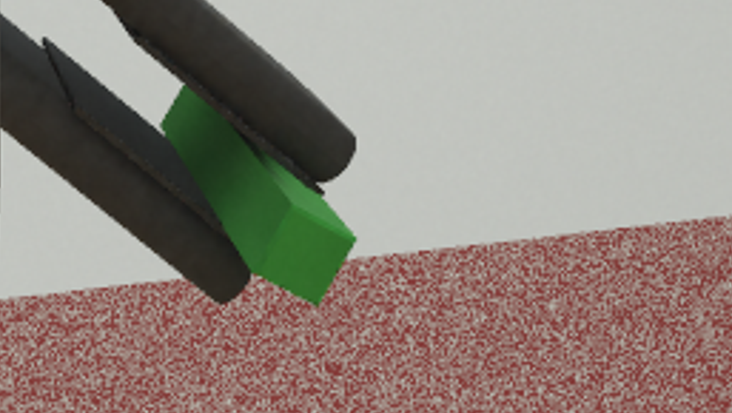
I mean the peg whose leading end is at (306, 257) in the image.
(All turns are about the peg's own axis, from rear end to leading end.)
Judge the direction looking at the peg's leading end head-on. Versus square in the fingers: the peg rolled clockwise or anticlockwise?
anticlockwise

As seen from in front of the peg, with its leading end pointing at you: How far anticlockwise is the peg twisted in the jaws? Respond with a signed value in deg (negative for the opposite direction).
+10.6

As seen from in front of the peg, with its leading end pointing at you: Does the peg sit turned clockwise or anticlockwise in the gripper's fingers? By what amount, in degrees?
10.6° anticlockwise

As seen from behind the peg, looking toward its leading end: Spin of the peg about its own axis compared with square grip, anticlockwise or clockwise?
clockwise
